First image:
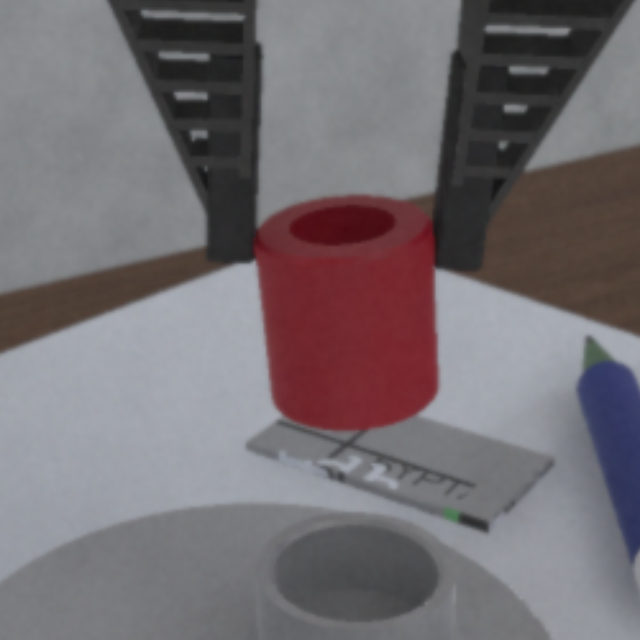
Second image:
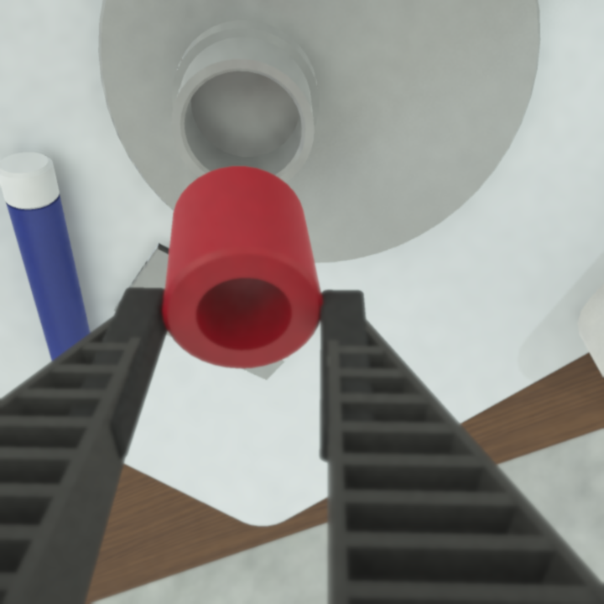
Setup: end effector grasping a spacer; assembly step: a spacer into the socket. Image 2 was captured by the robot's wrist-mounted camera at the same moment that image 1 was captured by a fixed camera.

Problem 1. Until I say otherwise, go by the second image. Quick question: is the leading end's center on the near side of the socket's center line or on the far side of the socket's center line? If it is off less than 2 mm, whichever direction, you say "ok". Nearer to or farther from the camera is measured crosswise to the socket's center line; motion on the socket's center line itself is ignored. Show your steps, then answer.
The second image: leading end at [239, 226], socket at [243, 131]
The first image: leading end at [354, 388], socket at [356, 567]
Let g be the gap along the axis, d the offset away from the second image's camera, and s the offset to the right in the second image
s ≈ 1.2 mm
In the second image it looks 18.5 mm out along the axis: 0.41 g + 0.91 d - 0.01 s = 18.5
In the first image it looks 28.3 mm out along the axis: 0.81 g + 0.58 d + 0.05 s = 28.3
Solving: g = 30.0 mm, d = 6.8 mm
Answer: far side

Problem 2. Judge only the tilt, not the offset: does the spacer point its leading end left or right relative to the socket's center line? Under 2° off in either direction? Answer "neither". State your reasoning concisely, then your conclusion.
Leading end at [239, 226]
20 mm back along its center line: [242, 286]
If it were straight, that would be at [233, 287]
The difference has a component of 8.8 px right
At about 5.67 px/mm, that's 8.8 / 5.67 = 1.6 mm
Its tail end leans asin(1.6 / 20) = 5° that way, so its leading end points left
Answer: left

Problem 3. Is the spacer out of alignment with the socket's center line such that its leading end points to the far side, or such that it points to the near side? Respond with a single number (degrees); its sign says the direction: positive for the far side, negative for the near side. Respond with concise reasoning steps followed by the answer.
If it were straight, the spacer would be seen about 33° from end-on
It's seen about 32° from end-on
Its tail end leans 33 - 32 = 1° to the near side, so its leading end points to the far side
Answer: 1
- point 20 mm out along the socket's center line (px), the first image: [357, 464]
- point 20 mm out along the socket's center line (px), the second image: [239, 172]
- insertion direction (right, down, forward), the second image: [-0.03, -0.64, 0.77]
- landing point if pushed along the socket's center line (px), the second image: [245, 158]
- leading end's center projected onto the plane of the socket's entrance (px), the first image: [352, 543]

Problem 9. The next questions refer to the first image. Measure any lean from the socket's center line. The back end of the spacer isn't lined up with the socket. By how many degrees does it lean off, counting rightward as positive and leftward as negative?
-4°

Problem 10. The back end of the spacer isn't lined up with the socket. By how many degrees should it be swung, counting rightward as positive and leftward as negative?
+4°

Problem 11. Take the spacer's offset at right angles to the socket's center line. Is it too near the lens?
No
